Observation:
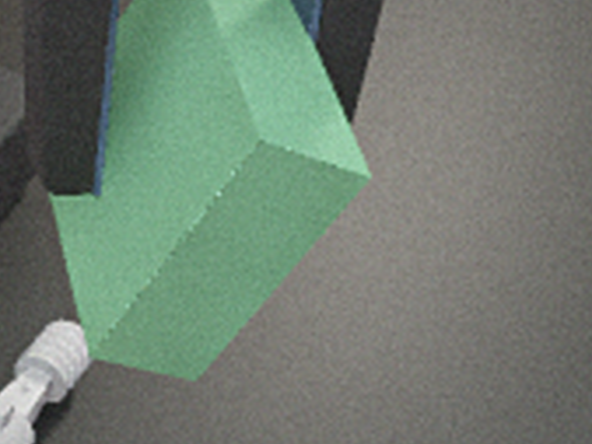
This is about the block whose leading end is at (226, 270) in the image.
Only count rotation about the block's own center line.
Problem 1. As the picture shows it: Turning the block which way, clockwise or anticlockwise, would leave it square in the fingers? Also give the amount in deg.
anticlockwise, 21.3°
